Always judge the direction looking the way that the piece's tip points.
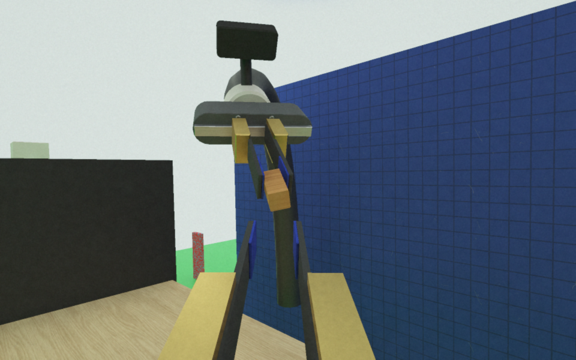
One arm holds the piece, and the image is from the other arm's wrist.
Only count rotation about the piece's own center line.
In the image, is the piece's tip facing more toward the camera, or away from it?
Toward
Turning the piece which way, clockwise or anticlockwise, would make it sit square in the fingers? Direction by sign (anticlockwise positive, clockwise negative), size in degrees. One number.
11.4
